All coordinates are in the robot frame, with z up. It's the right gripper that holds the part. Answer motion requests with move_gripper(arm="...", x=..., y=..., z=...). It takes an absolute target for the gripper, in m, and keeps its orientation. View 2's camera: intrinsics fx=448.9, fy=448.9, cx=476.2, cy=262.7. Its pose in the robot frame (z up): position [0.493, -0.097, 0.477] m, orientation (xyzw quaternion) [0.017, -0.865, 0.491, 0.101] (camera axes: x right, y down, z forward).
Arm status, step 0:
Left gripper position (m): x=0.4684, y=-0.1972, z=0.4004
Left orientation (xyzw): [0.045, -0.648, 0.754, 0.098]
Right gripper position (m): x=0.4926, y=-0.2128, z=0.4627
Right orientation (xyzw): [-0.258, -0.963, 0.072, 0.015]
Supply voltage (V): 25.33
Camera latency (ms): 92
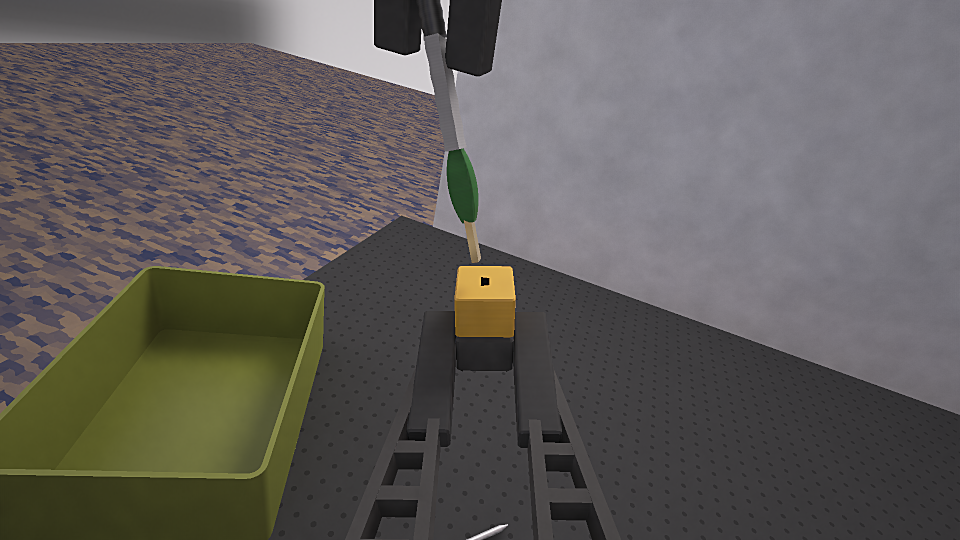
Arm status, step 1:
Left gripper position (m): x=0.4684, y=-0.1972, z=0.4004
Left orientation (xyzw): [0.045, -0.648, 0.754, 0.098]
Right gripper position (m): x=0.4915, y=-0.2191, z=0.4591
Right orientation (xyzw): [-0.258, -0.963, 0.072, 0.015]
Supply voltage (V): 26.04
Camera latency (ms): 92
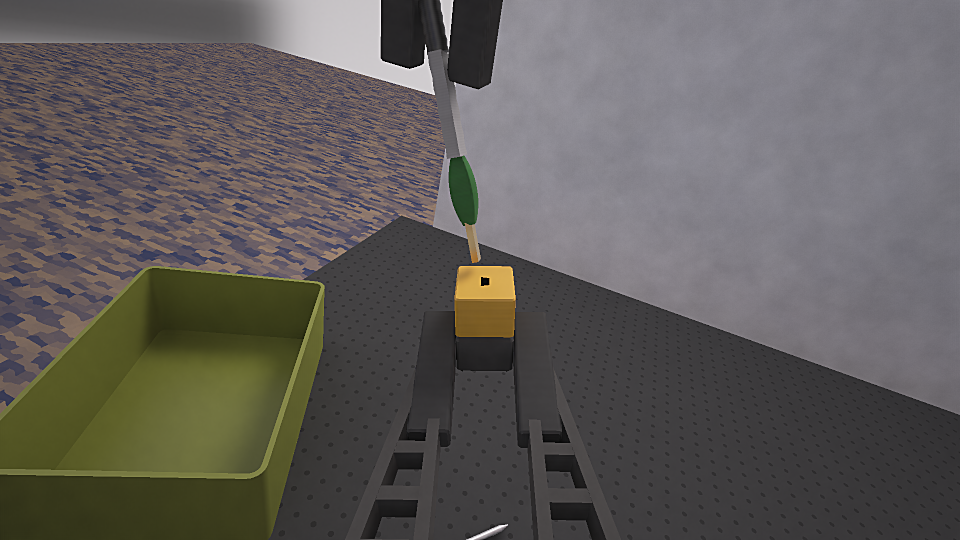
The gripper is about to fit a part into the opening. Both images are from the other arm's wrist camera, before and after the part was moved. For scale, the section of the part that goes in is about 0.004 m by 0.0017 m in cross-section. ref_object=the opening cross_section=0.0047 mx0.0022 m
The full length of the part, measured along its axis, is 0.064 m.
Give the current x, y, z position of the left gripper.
x=0.4684, y=-0.1972, z=0.4004
